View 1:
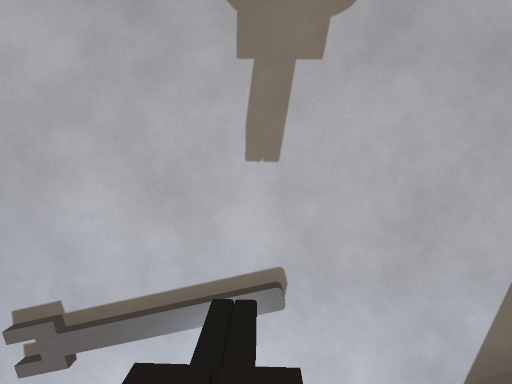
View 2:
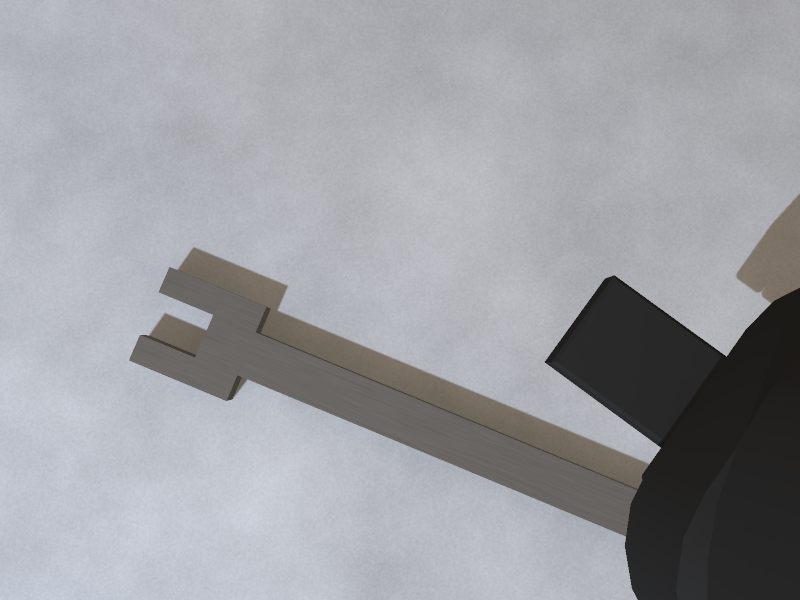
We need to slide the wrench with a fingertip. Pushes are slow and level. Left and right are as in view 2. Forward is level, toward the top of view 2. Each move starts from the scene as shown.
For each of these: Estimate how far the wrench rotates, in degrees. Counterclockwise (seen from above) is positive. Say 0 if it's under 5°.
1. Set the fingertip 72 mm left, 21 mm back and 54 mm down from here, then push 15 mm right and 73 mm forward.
42
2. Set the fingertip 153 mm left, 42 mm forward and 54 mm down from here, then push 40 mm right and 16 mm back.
0
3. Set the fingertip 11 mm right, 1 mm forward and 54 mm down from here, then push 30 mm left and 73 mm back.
-34
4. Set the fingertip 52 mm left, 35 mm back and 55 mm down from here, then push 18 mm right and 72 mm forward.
40
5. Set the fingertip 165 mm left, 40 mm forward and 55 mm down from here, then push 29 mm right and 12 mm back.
0
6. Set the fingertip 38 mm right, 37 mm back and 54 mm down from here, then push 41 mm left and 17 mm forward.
0
